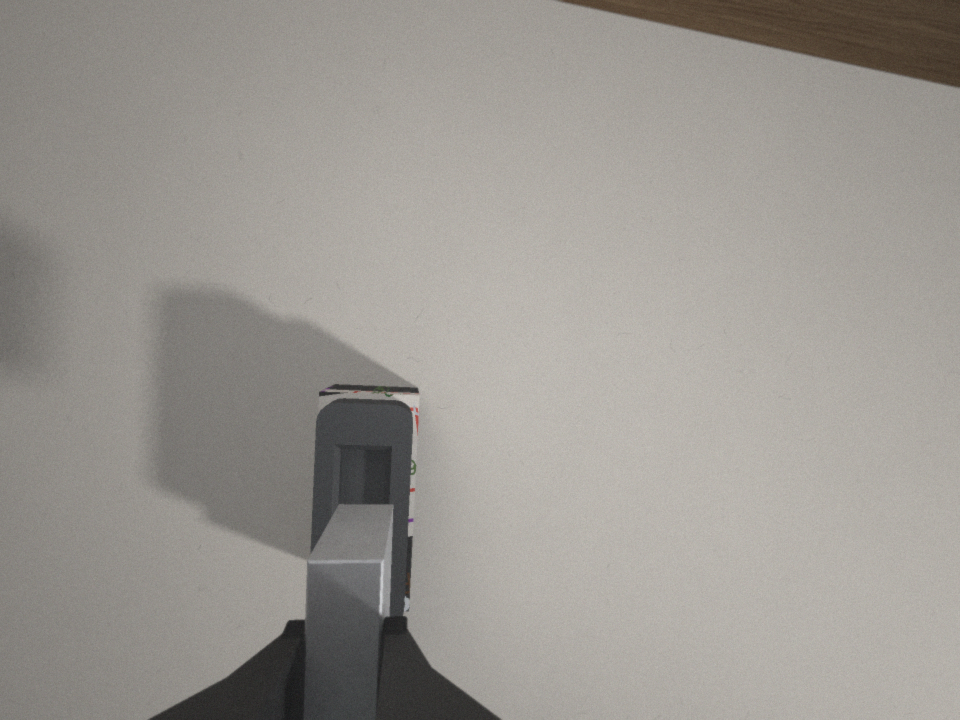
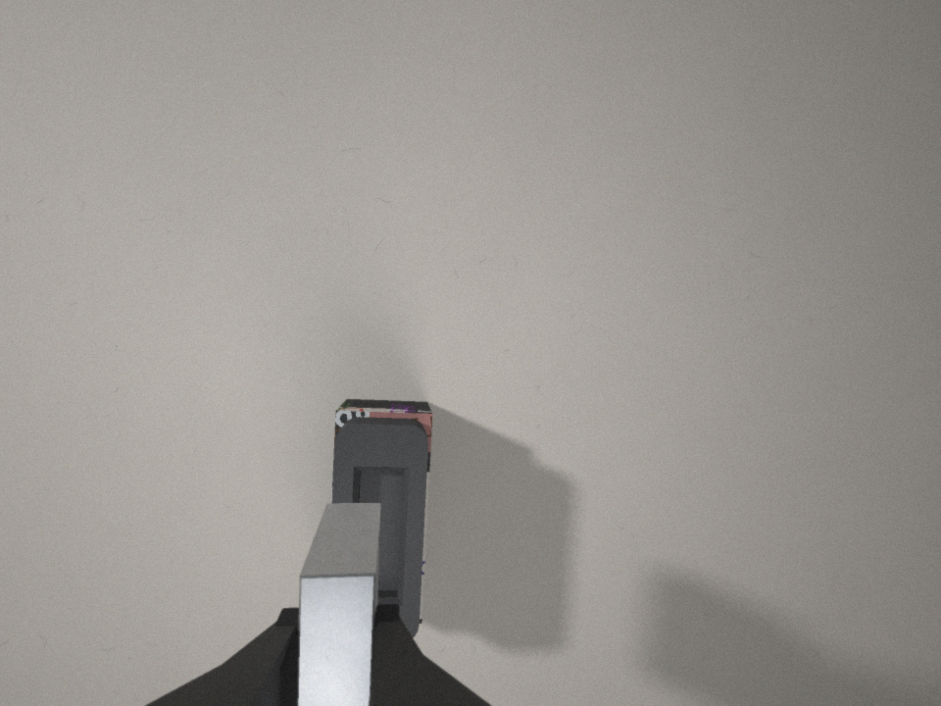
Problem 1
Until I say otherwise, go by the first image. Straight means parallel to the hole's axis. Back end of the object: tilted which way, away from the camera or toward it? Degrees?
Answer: Toward the camera, 2°

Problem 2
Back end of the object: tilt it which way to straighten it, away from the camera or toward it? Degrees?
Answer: Away from the camera, 2°

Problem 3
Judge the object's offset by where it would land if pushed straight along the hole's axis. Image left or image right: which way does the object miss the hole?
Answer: Image right

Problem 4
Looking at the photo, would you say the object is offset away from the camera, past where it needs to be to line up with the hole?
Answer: Yes

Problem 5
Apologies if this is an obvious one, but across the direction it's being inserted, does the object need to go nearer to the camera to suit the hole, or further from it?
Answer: nearer

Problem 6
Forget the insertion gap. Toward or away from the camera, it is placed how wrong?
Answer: Too far away from the camera
